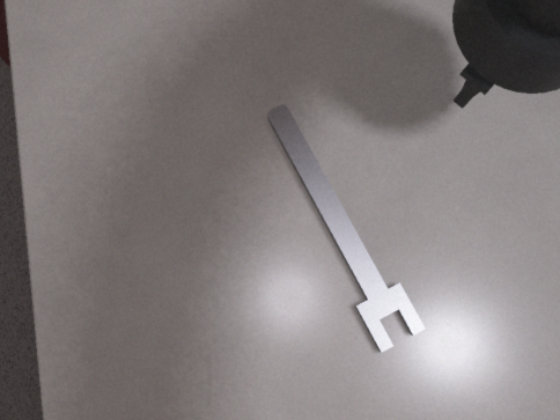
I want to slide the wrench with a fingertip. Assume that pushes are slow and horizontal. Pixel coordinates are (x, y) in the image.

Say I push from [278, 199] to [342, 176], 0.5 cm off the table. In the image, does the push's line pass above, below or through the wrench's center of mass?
Above it

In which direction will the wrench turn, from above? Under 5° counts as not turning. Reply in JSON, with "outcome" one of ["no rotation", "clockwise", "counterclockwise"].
{"outcome": "clockwise"}
